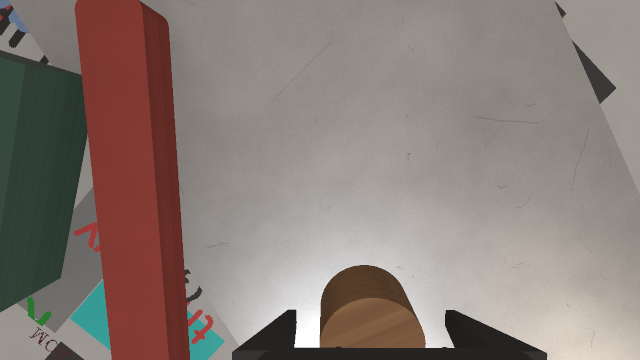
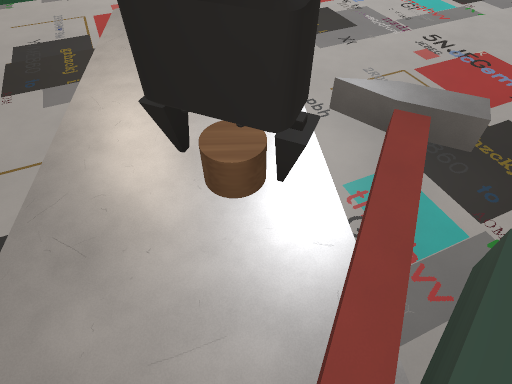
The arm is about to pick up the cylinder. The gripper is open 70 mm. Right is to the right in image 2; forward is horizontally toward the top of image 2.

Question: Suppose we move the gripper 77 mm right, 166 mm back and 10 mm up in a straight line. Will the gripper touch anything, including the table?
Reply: Yes.
